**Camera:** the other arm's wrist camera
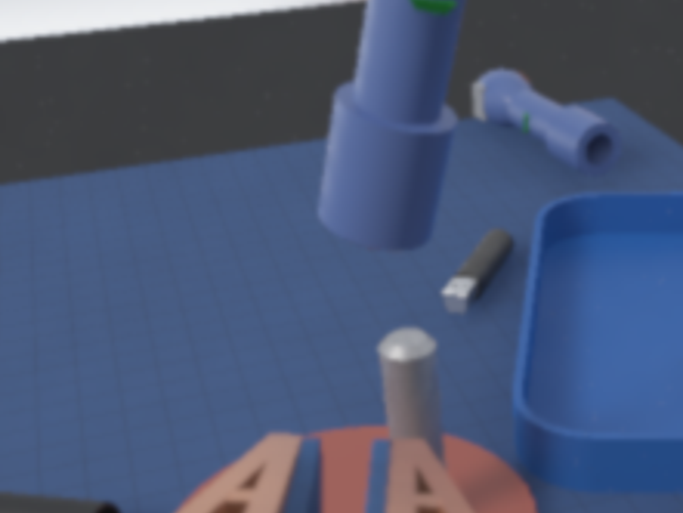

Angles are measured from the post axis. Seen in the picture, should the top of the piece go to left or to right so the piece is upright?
left
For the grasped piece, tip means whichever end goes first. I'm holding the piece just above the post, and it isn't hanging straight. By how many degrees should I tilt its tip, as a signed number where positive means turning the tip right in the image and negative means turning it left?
16°
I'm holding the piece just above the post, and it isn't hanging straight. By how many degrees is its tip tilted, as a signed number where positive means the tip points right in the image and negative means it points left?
-16°
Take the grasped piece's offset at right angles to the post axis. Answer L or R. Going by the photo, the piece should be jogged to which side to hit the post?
R
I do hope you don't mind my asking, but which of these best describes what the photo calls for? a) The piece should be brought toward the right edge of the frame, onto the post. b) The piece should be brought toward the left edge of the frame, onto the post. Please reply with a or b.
a
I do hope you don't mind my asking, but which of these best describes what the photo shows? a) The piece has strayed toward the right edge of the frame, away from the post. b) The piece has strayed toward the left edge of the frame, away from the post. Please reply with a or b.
b
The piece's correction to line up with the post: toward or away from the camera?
Away
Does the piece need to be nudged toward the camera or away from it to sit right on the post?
Away from it
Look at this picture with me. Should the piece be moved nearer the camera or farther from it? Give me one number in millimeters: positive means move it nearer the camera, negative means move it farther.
-9 mm
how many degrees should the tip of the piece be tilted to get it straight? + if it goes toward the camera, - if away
+4°
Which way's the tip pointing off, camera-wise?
Away from the camera.
